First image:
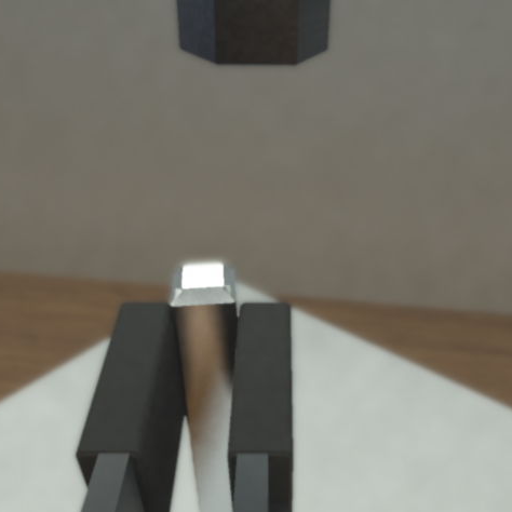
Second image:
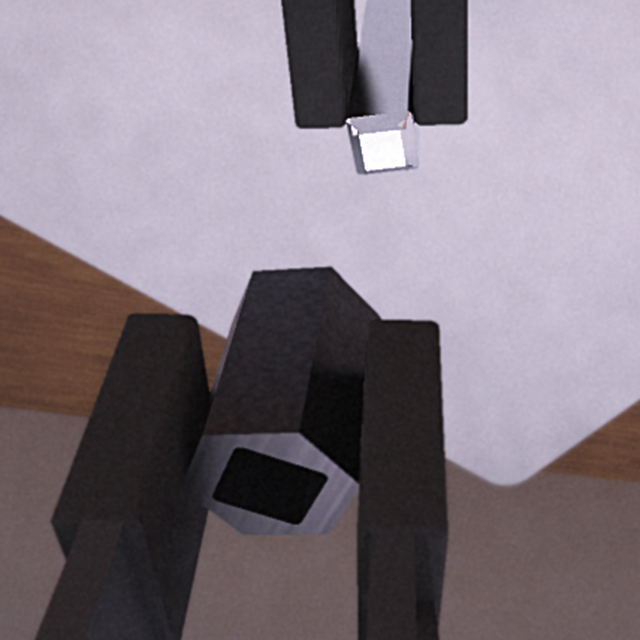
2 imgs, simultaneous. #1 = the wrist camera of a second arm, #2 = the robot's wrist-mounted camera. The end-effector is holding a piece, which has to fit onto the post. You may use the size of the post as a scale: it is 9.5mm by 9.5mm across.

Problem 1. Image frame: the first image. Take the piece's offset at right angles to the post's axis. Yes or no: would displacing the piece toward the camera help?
Yes
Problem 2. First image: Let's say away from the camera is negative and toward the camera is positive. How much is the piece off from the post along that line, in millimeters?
-5 mm
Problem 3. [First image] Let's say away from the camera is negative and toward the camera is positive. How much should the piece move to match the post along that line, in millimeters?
+5 mm
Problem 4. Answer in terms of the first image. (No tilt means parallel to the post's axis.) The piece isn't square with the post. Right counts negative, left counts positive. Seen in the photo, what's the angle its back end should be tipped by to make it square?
2°
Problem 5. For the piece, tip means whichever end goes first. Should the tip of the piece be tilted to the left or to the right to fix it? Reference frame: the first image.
The tip should be tilted to the right.
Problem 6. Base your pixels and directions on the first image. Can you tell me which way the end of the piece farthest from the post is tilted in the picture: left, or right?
Right
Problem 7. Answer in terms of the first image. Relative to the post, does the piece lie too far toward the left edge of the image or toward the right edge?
It lies too far toward the right edge.
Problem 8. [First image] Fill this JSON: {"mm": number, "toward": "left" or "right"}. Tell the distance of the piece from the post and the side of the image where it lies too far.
{"mm": 9, "toward": "right"}
